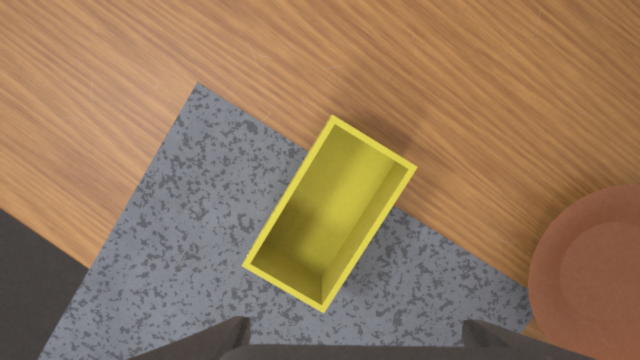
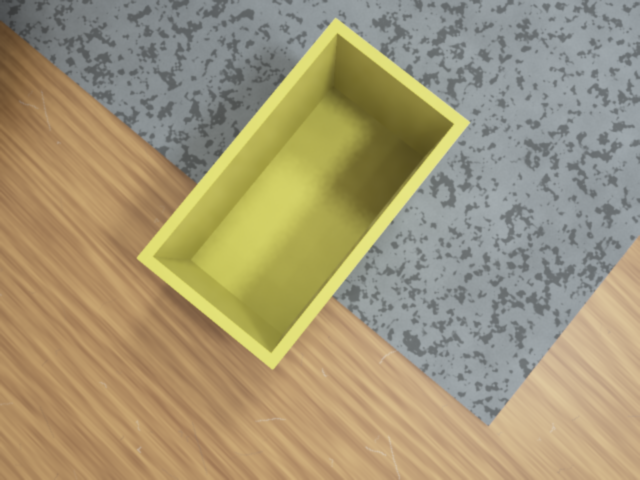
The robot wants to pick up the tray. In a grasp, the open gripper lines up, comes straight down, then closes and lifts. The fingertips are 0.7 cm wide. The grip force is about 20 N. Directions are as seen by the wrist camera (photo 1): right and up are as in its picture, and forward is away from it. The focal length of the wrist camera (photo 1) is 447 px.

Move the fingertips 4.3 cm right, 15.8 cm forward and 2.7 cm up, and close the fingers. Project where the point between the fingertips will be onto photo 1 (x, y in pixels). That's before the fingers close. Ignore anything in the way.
[400, 210]

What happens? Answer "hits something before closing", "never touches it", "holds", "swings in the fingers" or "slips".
holds

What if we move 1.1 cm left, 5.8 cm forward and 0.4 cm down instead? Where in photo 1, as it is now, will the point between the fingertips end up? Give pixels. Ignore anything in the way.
[320, 295]

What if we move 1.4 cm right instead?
[400, 328]
